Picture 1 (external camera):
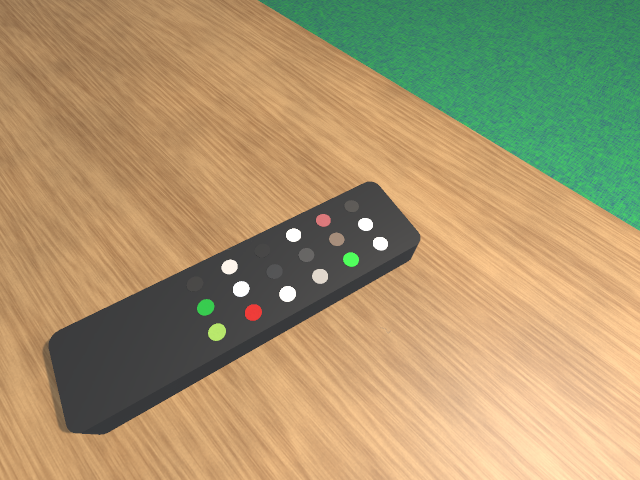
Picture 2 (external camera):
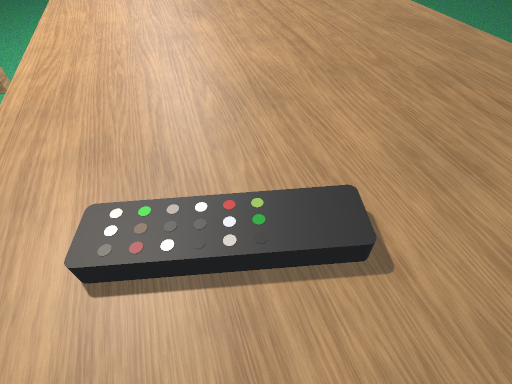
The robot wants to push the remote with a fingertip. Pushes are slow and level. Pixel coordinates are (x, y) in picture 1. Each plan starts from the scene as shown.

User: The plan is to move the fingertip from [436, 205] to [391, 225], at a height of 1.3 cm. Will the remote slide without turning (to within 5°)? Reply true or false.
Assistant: true

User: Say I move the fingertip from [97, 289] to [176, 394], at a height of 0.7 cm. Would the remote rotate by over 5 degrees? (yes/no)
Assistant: yes

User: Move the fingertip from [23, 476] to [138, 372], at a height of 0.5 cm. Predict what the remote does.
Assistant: It slides along with almost no turn.

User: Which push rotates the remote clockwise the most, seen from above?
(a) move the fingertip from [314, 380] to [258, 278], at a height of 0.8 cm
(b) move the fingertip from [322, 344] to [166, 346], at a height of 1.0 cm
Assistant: (b)

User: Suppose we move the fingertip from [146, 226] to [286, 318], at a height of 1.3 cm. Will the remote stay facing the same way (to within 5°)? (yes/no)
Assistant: no

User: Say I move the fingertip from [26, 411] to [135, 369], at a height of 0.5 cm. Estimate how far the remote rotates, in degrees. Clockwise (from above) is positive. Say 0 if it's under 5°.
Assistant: 0

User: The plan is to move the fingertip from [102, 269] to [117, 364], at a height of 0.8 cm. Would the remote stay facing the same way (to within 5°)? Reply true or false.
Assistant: false

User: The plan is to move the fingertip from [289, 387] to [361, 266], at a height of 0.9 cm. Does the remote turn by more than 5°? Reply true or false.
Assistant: true

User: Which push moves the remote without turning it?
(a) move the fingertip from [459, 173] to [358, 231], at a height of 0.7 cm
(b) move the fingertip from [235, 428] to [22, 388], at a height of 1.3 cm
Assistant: (a)
